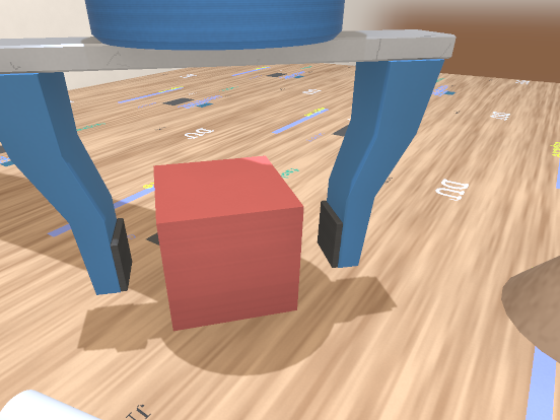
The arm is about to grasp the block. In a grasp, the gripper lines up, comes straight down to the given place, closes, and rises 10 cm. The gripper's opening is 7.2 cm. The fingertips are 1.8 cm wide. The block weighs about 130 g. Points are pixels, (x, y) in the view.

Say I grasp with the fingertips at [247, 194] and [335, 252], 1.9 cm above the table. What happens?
A finger catches its edge, and pushes it aside.
